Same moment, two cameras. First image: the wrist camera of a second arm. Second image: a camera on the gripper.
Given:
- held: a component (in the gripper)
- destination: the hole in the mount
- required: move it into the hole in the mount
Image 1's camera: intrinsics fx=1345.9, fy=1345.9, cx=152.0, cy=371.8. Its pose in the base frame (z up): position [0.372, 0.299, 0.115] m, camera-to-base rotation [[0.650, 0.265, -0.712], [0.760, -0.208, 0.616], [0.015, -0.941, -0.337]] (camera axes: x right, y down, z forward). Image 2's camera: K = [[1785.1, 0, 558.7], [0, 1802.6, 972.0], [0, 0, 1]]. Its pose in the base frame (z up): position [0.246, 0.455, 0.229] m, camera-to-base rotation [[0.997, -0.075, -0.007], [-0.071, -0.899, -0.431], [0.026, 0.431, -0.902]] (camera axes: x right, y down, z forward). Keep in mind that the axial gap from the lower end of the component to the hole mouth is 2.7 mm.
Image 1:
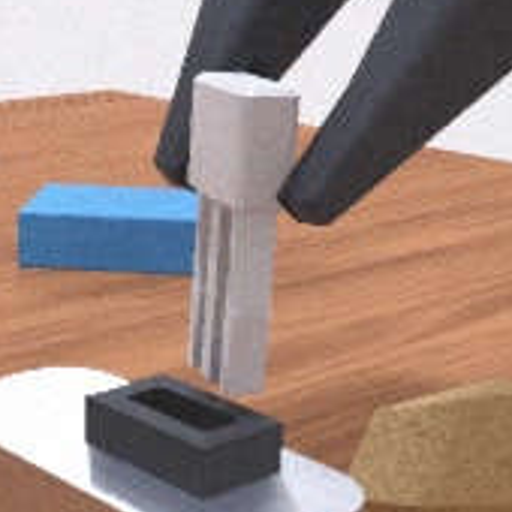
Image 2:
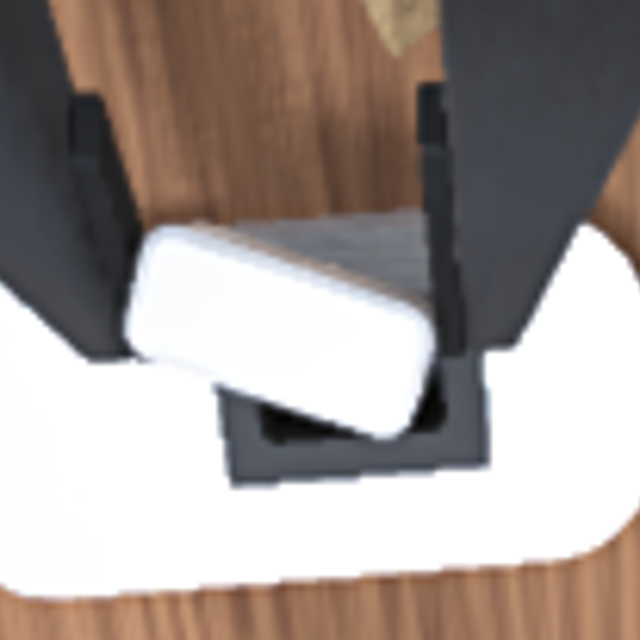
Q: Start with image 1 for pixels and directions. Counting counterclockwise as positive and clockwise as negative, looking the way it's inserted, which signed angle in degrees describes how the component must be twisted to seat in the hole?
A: 22°
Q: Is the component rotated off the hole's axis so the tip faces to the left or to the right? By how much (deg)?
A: Left, 2°
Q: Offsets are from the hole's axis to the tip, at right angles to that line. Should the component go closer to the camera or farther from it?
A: Closer
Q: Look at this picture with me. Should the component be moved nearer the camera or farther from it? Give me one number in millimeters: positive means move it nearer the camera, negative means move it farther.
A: +6.5 mm
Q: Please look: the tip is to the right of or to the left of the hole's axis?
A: Right
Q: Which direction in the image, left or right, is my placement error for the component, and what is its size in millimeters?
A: Right, 6.5 mm
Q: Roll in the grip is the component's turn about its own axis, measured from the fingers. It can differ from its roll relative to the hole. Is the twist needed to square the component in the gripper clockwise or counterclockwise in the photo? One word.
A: counterclockwise
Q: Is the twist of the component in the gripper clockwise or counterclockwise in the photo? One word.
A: clockwise
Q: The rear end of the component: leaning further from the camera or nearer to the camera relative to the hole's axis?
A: Further
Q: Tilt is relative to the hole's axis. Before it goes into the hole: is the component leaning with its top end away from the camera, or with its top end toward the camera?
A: away
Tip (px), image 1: [224, 378]
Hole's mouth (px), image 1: [182, 408]
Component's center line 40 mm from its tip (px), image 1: [242, 125]
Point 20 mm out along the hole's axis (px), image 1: [185, 283]
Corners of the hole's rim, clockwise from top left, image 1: [123, 396], [160, 386], [243, 420], [205, 432]
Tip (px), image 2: [333, 303]
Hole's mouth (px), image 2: [350, 397]
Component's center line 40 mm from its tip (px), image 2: [288, 328]
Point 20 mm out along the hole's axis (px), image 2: [333, 429]
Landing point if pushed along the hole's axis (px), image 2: [336, 301]
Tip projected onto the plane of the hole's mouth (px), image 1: [223, 394]
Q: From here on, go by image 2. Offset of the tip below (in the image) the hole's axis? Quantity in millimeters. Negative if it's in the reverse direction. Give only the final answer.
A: -9.1
